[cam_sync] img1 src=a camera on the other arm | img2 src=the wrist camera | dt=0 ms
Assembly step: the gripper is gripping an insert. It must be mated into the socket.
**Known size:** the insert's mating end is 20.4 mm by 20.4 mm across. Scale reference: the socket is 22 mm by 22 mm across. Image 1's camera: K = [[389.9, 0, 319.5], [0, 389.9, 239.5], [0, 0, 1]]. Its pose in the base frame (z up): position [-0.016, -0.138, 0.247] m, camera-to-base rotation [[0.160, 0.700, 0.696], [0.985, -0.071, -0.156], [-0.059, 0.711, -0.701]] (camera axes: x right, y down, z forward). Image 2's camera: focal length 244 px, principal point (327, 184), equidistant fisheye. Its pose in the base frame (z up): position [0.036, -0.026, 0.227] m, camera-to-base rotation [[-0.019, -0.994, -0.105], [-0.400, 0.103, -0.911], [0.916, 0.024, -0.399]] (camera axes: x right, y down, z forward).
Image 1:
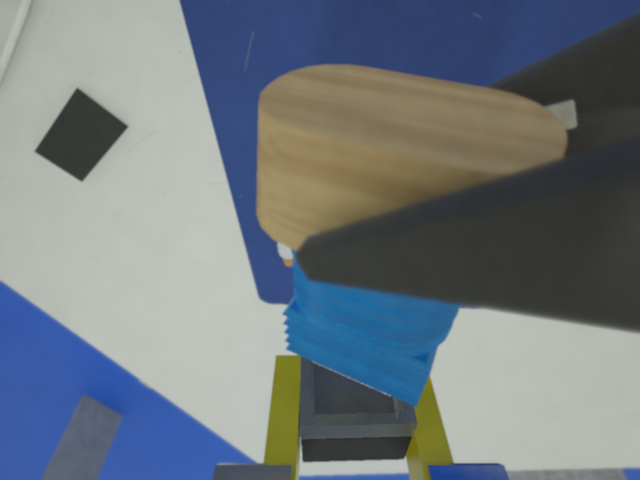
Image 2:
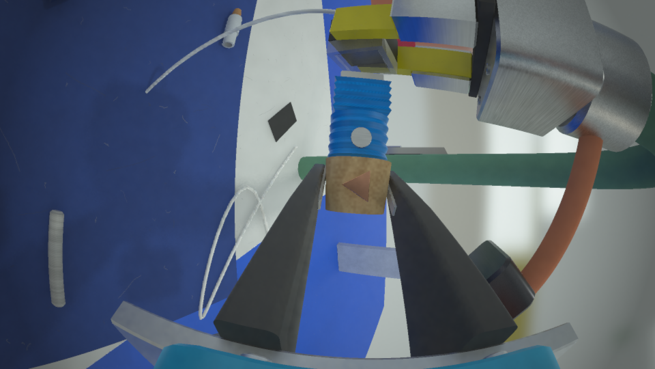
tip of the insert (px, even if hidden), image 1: (364, 346)
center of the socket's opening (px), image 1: (353, 371)
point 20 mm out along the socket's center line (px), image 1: (358, 327)
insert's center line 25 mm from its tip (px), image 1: (374, 284)
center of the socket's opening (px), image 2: (363, 63)
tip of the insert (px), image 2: (360, 80)
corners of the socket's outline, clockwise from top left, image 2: (336, 55), (376, 50), (389, 71), (352, 74)
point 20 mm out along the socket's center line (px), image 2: (360, 97)
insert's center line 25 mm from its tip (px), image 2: (358, 127)
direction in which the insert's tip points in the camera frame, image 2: [0.08, -1.00, 0.03]
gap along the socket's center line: 11.8 mm
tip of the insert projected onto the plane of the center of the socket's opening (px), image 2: (362, 61)
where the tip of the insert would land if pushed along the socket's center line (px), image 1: (361, 371)

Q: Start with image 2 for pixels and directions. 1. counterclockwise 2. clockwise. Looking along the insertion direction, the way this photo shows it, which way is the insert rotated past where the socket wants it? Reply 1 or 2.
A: 2

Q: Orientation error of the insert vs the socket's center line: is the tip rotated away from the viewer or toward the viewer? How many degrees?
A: 1° away

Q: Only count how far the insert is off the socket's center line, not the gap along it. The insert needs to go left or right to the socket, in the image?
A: Right

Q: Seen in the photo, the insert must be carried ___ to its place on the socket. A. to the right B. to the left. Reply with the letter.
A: A

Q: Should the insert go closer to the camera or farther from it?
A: Farther

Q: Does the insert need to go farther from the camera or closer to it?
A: Farther from the camera, by 2.0 mm.

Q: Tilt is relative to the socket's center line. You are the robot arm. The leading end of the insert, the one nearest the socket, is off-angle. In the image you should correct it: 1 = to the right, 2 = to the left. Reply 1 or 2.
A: 1

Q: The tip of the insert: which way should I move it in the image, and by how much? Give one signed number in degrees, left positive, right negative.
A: -3°

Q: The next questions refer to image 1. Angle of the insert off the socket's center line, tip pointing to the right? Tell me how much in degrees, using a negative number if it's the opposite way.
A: -1

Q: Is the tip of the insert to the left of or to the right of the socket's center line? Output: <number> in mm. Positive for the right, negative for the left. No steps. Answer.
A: +2.2
